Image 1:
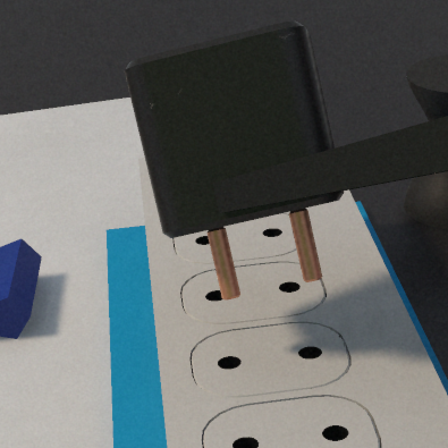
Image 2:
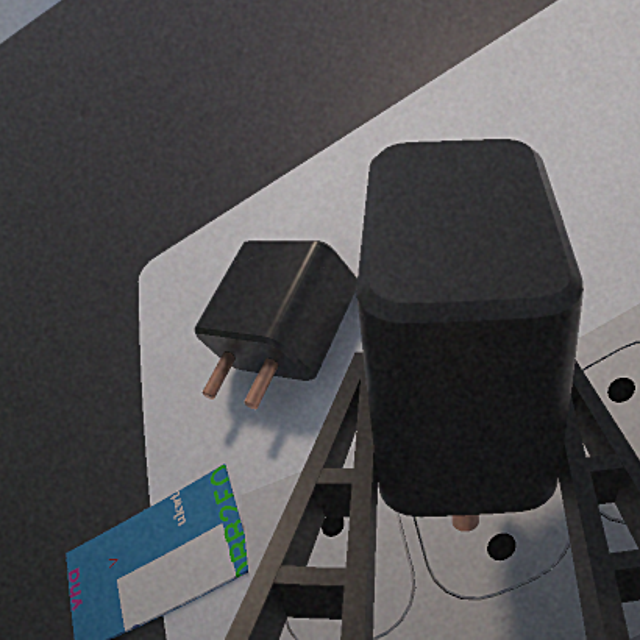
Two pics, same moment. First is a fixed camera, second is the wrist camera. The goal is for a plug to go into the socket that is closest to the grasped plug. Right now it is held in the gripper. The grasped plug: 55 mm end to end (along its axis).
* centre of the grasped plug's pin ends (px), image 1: (272, 289)
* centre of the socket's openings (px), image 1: (269, 357)
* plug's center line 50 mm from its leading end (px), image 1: (222, 67)
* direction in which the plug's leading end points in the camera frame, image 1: [0.22, 0.97, 0.14]
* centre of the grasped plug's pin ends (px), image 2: (462, 477)
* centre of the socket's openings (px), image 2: (486, 504)
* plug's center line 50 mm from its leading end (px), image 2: (462, 237)
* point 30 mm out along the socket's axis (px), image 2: (415, 442)
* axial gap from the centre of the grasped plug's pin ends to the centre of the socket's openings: 16.9 mm
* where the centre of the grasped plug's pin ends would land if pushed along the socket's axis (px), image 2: (498, 508)
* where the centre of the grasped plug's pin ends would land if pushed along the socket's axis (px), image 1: (276, 352)
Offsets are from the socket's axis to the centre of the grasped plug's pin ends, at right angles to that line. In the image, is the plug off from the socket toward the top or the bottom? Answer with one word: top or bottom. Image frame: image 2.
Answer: bottom
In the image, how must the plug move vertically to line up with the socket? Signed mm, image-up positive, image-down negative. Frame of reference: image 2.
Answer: +1.4 mm
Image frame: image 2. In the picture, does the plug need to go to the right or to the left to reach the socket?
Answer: It needs to go to the left.
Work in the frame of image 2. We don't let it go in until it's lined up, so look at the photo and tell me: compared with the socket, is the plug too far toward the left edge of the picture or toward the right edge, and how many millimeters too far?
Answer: Toward the right edge, 2.3 mm
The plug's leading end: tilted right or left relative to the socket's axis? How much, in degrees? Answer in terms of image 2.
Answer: left, 23°
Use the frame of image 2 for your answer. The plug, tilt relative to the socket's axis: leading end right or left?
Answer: left
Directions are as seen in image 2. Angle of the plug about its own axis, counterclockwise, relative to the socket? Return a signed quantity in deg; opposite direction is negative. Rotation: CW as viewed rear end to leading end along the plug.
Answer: -11
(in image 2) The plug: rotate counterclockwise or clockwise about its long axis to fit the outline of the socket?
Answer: counterclockwise
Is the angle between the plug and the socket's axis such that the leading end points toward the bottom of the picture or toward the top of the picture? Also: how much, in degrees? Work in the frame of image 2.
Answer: down, 12°
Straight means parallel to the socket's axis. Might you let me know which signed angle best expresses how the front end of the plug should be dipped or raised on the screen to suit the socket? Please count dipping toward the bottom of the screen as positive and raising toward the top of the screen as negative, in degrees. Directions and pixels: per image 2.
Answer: -12°
